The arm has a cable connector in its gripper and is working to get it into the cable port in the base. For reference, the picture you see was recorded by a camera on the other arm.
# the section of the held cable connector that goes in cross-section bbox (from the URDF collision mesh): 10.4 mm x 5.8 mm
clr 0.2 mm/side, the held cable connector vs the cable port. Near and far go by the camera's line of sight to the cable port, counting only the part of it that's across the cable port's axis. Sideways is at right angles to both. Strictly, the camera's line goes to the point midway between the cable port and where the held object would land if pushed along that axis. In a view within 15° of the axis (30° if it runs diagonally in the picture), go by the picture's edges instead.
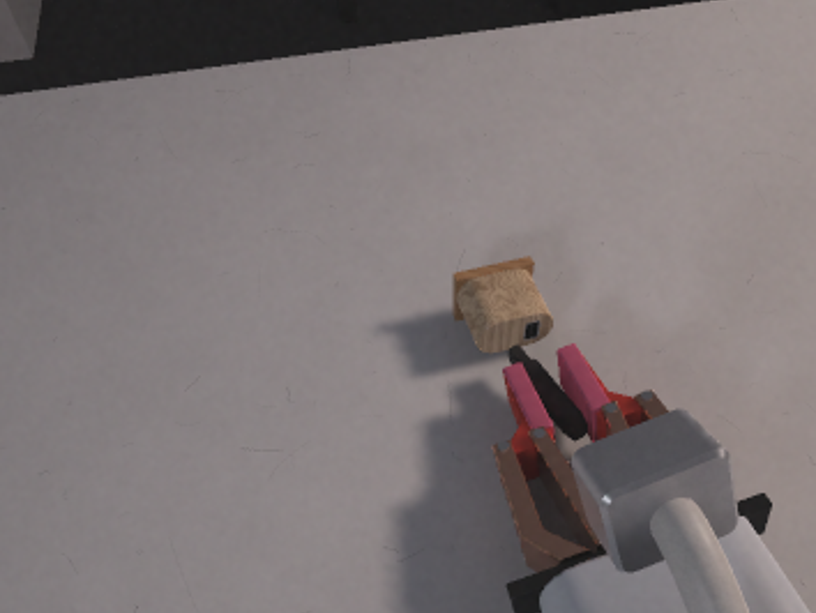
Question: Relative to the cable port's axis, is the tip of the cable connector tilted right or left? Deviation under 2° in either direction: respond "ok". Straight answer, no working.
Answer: left
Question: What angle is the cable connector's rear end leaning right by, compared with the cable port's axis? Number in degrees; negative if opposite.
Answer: 12.8
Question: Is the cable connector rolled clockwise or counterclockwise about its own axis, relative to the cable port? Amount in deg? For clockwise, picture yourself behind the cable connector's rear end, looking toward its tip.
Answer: Can't tell exactly from this view: probably between 17.0° clockwise and 25.0° counterclockwise. I'd look again from closer, or from another side.
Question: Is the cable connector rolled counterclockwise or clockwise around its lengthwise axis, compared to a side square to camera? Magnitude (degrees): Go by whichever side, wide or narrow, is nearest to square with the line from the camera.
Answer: Unclear from this view: somewhere between 53.0° clockwise and 11.0° clockwise. I'd look again from closer, or from another side.
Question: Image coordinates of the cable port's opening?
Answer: (531, 330)
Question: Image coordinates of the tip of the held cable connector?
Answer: (513, 352)
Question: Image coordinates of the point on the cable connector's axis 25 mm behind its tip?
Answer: (545, 390)
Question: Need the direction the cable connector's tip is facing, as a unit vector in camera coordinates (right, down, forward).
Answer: [-0.50, -0.70, 0.50]
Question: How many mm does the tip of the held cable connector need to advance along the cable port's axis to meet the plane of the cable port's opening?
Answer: 9.6 mm
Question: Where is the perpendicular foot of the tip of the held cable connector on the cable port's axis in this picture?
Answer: (539, 345)
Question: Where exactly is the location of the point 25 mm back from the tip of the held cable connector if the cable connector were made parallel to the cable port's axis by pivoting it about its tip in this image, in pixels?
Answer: (533, 395)
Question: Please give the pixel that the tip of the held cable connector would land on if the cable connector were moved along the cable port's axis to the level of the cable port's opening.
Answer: (506, 337)
